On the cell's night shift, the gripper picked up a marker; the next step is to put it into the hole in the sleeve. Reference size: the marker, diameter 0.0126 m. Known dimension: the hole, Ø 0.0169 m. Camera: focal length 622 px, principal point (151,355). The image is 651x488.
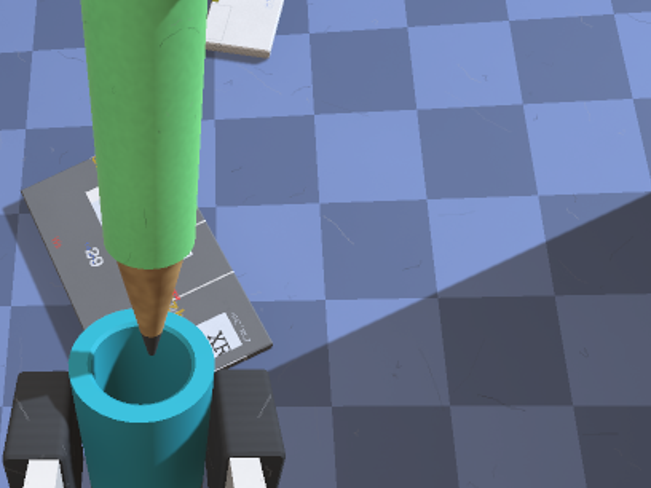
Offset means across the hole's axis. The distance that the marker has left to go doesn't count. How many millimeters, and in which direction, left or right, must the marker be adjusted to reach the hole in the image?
2 mm, left
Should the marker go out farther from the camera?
No
